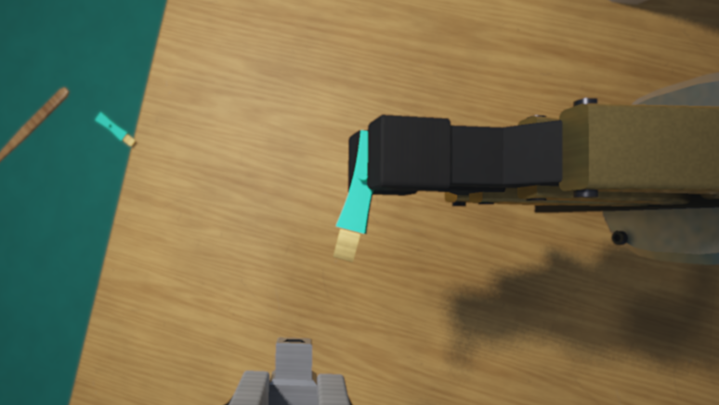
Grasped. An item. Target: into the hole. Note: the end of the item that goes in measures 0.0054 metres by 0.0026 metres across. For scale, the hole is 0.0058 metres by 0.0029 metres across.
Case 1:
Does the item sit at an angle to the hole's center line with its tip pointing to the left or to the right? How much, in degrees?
14 degrees left

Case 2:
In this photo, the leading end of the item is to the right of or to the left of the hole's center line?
Right

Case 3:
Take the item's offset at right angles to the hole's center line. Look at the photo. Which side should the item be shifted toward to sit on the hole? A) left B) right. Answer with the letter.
A

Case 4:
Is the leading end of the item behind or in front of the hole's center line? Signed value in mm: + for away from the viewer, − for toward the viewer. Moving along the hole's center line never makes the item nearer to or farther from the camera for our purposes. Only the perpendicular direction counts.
-0.8

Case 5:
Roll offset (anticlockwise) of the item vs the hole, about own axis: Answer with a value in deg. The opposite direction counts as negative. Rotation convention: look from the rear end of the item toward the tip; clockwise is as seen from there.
-15

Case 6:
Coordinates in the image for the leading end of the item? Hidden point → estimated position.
(343, 259)

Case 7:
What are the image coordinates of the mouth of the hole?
(294, 340)

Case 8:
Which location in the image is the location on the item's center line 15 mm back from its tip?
(358, 205)

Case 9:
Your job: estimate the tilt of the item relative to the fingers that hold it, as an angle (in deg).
77

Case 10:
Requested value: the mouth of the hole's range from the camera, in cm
12.0 cm

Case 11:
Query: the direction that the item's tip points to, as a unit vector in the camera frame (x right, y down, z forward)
[-0.26, 0.97, -0.01]

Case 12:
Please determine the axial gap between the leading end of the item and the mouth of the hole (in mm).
22.2

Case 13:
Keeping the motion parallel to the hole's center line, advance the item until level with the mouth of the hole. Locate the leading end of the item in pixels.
(342, 343)
